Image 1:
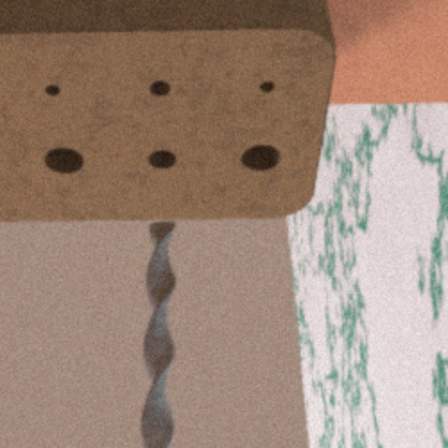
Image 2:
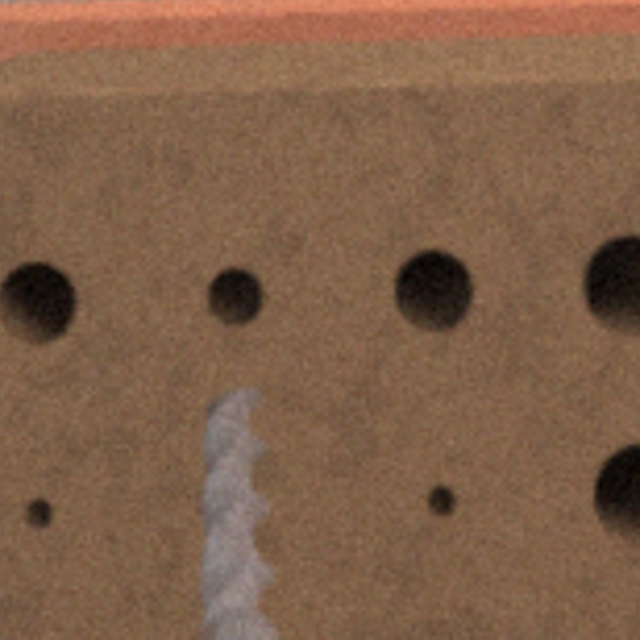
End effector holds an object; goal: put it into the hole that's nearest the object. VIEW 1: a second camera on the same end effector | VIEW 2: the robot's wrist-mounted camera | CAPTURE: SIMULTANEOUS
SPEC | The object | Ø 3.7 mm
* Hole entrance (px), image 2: (235, 297)

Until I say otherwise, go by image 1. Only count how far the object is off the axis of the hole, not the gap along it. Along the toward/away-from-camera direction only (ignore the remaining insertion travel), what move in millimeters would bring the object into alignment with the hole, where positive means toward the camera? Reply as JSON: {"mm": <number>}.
{"mm": -3.4}

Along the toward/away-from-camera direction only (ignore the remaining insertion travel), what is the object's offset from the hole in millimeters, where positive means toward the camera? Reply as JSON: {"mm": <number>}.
{"mm": 3.4}
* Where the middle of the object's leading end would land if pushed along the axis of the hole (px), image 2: (235, 347)
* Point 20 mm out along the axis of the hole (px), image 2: (232, 373)
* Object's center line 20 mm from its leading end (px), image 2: (236, 522)
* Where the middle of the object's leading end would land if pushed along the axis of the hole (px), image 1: (162, 143)
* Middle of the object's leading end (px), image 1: (162, 225)
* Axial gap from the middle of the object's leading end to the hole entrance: 14.0 mm

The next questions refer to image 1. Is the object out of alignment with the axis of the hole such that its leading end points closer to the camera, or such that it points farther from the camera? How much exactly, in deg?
2° farther

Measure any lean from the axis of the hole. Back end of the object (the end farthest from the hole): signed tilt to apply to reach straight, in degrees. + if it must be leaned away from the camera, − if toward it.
2°
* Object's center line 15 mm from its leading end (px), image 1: (159, 327)
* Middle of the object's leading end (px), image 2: (233, 404)
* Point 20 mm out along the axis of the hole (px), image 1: (162, 279)
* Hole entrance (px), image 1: (162, 159)

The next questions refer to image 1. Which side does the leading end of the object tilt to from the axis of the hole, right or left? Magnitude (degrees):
1° right
